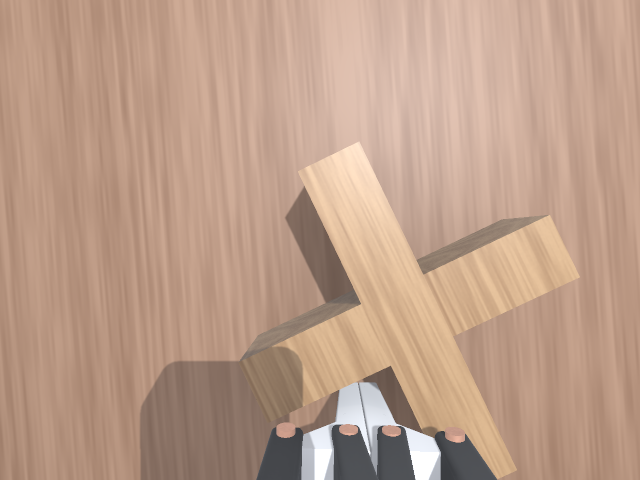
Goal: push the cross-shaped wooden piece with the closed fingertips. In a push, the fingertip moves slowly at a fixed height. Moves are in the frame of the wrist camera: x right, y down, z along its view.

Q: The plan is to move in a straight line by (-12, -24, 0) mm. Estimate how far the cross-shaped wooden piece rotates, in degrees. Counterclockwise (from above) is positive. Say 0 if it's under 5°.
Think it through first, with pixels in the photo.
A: The push goes from (358, 397) to (323, 325).
In the photo, it goes mostly up.
The center of mass is at (397, 309). Projected to the push's height, it's at (392, 304).
The push's line passes left of the center of mass.
Pushing up, left of the center of mass, turns it clockwise.
Answer: -21

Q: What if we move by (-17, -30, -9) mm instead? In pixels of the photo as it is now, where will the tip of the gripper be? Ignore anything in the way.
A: (306, 313)
